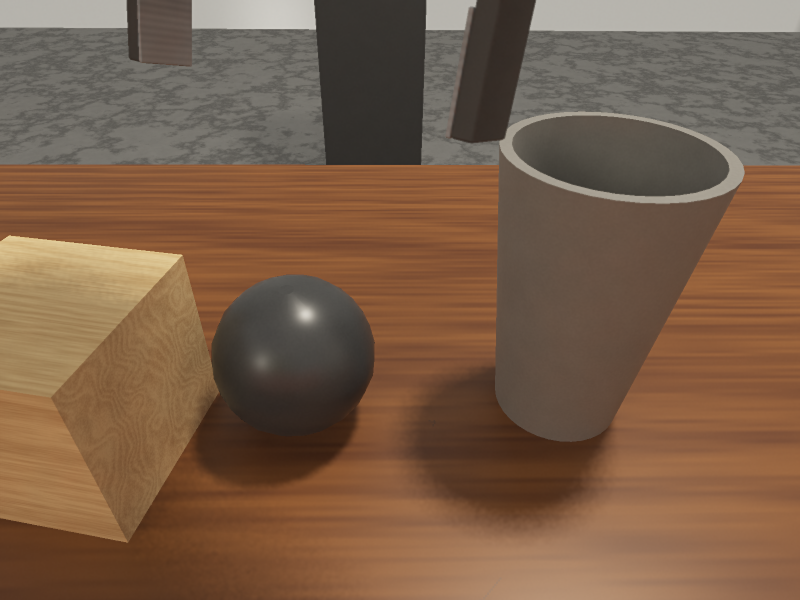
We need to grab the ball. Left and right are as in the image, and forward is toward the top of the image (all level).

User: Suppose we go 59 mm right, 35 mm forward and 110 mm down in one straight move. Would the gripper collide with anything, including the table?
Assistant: Yes
